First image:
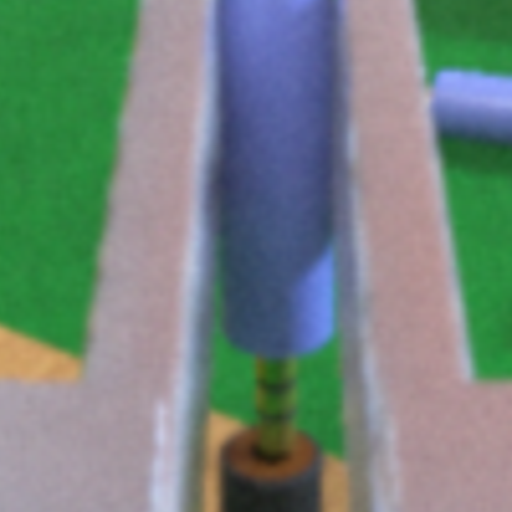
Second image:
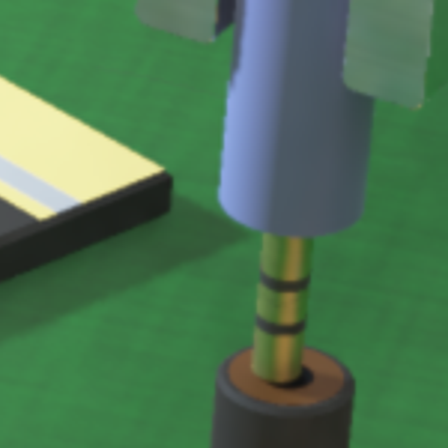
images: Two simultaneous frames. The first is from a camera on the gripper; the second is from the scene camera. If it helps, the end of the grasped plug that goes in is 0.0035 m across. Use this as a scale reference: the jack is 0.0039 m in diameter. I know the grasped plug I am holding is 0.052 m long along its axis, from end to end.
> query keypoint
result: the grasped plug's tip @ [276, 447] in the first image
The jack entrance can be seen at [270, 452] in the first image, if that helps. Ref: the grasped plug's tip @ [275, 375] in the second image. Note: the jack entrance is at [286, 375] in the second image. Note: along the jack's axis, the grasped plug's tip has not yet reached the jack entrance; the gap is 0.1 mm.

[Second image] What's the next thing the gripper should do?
Shift the grasped plug 0.7 mm right. Then guide it straight in.
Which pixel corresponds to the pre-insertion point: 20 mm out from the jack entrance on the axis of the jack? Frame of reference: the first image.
[270, 275]
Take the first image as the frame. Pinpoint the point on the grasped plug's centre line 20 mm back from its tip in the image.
[276, 270]
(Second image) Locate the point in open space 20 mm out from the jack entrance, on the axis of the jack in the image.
[310, 124]
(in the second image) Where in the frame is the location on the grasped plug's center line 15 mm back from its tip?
[293, 188]
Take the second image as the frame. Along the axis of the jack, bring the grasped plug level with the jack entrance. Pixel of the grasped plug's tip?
[275, 376]
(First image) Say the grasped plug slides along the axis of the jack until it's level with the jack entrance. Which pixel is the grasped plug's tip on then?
[276, 448]
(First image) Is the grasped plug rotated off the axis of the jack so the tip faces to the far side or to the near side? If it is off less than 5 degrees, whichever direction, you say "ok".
ok
